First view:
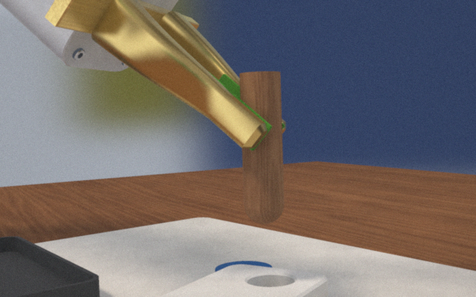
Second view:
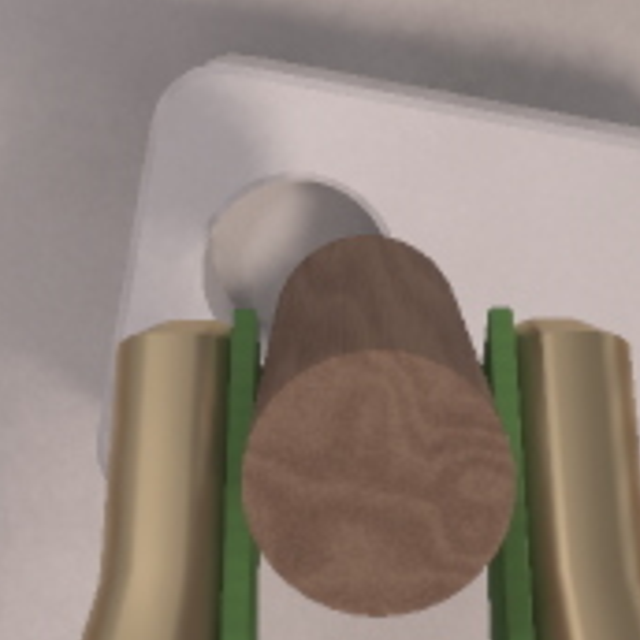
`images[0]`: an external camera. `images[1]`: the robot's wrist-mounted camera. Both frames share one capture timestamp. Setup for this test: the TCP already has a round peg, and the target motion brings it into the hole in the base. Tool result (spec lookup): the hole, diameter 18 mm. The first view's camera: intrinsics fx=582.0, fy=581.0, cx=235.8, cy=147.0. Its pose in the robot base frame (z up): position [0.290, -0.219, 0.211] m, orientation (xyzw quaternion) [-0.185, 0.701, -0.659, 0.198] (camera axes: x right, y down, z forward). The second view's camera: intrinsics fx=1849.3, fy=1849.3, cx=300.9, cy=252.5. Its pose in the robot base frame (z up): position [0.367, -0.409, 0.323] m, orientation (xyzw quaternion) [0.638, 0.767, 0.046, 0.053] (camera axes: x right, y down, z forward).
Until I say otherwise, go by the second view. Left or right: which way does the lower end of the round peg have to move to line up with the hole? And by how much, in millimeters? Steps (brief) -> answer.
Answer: Tip at (365, 311), hole at (296, 275)
Gap along the axis ≈ 22.4 mm
Pushed straight in, it lands at (362, 271)
Its miss has a component of 66.7 px right
Scale that way ≈ 10.55 px/mm
Offset = 66.7 / 10.55 = 6.3 mm
Final answer: 6.3 mm left
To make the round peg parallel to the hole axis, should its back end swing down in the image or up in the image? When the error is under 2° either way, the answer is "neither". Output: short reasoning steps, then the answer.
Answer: Tip at (365, 311)
50 mm back along its center line: (376, 463)
If it were straight, that would be at (376, 463)
The difference has a component of 0.0 px up in the image
At about 17.42 px/mm, that's 0.0 / 17.42 = 0.0 mm
Its back end leans asin(0.0 / 50) = 0° that way
Final answer: neither
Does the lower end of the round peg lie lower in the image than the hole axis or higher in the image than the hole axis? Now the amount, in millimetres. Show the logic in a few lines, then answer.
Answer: Tip at (365, 311), hole at (296, 275)
Gap along the axis ≈ 22.4 mm
Pushed straight in, it lands at (362, 271)
Its miss has a component of 4.2 px up in the image
Scale that way ≈ 10.43 px/mm
Offset = 4.2 / 10.43 = 0.4 mm
Final answer: 0.4 mm higher
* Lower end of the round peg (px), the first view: (264, 223)
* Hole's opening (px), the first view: (270, 279)
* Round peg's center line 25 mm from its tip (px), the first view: (262, 155)
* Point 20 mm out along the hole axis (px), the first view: (269, 226)
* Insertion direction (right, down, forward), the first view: [0.03, 1.00, 0.05]
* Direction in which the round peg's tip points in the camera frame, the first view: [0.03, 1.00, 0.05]
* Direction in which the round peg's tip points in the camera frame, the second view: [0.02, -0.14, 0.99]
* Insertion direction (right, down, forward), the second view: [0.02, -0.14, 0.99]
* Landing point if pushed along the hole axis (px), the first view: (266, 284)
